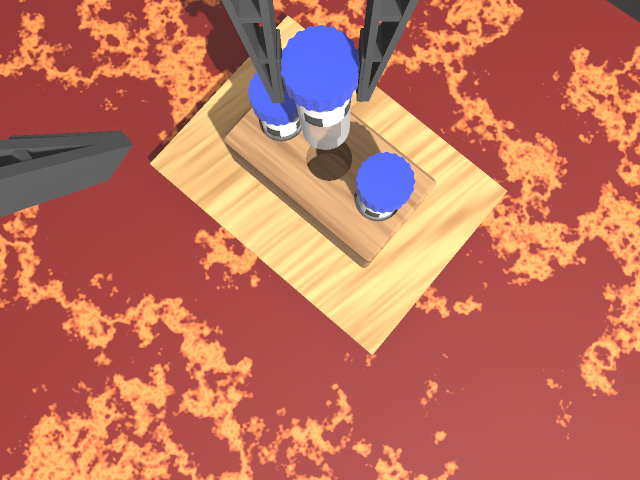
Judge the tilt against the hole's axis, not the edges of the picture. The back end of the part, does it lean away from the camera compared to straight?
No
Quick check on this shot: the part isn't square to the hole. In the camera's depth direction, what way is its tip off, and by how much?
Away from the camera, 1.6°
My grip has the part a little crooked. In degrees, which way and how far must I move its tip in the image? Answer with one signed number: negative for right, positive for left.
2.3°
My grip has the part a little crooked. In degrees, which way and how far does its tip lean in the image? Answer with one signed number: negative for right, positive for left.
-2.3°
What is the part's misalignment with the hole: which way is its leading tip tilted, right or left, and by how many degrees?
Right, 2.3 degrees
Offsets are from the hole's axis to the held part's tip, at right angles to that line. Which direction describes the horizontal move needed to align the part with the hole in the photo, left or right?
Right
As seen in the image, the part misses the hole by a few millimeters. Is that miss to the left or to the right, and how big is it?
To the left, 2.0 mm
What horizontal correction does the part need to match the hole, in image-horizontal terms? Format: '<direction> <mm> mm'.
right 2.0 mm
